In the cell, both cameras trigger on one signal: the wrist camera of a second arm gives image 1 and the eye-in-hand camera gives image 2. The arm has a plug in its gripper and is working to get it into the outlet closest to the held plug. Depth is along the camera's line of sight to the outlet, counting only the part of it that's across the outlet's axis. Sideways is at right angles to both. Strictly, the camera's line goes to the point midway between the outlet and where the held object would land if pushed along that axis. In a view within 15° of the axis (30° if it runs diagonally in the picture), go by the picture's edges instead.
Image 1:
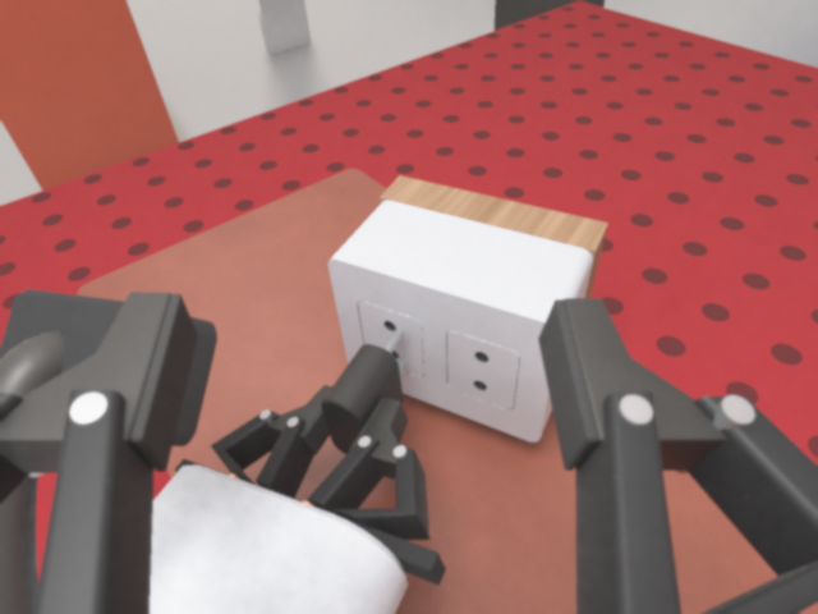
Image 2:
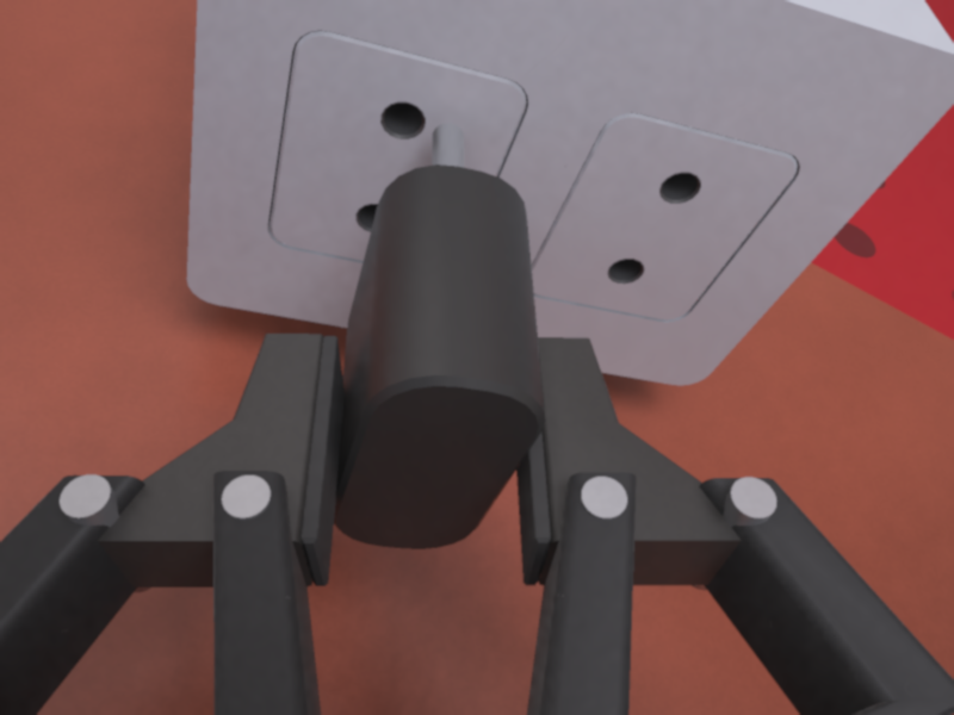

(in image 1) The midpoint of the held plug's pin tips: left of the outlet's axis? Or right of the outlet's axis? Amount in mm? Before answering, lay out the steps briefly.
Tip at [402, 346], outlet at [391, 340]
Gap along the axis ≈ 1.8 mm
Pushed straight in, it lands at [403, 343]
Its miss has a component of 11.7 px right
Scale that way ≈ 2.23 px/mm
Offset = 11.7 / 2.23 = 5.2 mm
Answer: Right, 5.2 mm
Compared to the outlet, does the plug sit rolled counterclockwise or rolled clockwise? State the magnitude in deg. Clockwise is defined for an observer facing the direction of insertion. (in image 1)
Counterclockwise, 1 degree
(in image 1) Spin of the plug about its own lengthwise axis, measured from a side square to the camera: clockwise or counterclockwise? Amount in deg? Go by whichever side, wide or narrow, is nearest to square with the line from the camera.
Counterclockwise, 26 degrees
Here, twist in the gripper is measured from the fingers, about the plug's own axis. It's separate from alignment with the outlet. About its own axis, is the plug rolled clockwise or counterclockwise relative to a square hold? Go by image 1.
Clockwise
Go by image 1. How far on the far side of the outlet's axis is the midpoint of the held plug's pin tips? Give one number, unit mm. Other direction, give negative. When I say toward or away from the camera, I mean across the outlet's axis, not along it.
-3.7
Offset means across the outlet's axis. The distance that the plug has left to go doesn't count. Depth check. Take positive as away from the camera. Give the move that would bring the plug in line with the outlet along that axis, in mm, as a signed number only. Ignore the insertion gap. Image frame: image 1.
+3.7
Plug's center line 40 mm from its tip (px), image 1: [356, 415]
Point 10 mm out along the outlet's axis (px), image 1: [380, 355]
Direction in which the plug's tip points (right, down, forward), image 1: [0.45, -0.65, 0.61]
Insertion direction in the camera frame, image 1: [0.46, -0.65, 0.61]
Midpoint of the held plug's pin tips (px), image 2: [431, 185]
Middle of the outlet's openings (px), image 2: [388, 172]
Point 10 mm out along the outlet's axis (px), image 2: [385, 219]
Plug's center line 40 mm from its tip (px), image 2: [428, 412]
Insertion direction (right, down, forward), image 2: [-0.02, -0.79, 0.61]
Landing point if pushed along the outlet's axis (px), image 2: [431, 176]
